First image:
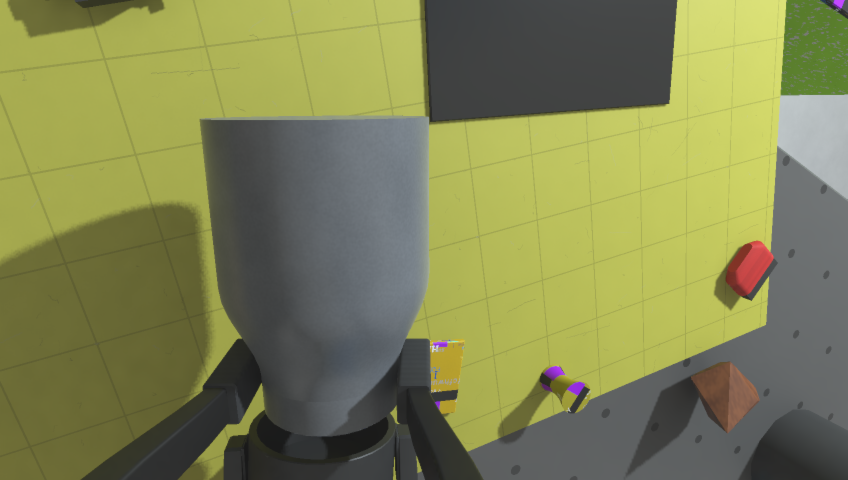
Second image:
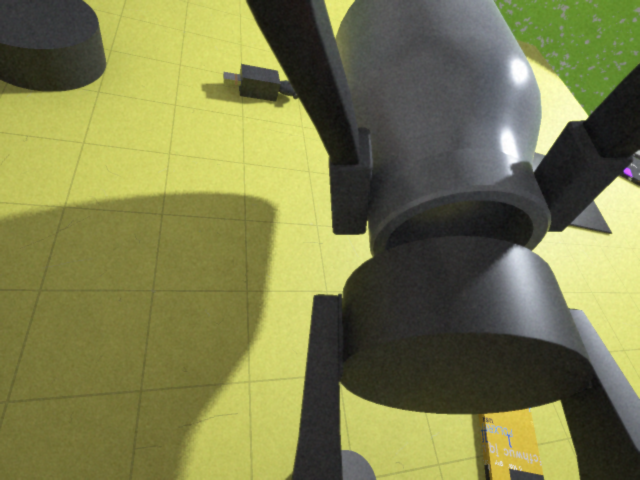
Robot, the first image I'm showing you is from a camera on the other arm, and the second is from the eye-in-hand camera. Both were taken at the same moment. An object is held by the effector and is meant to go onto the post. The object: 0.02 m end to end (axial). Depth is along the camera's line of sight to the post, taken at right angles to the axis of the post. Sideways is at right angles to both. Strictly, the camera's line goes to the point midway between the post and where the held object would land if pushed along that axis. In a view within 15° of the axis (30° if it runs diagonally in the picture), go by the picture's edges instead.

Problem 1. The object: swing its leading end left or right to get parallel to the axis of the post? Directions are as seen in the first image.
Left

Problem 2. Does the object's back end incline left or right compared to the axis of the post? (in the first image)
Left

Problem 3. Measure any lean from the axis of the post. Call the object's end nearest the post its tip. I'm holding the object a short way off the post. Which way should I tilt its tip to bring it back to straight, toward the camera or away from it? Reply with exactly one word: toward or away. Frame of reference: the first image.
toward

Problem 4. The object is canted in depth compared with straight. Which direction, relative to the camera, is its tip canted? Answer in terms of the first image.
Away from the camera

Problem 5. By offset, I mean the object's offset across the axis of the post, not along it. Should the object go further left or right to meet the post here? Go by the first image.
right

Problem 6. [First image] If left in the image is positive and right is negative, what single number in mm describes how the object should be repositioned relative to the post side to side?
-3.6 mm

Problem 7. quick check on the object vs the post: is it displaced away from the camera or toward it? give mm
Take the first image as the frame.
away from the camera, 5.6 mm
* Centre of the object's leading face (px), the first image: (324, 423)
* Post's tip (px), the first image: (333, 397)
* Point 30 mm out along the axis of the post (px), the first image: (338, 476)
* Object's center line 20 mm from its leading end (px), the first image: (322, 478)
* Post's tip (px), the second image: (455, 245)
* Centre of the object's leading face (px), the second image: (440, 299)
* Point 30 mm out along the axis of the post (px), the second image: (483, 366)
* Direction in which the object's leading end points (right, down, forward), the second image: [0.09, -0.77, 0.64]
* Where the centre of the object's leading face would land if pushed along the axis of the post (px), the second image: (432, 255)
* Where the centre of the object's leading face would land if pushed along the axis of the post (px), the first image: (322, 390)
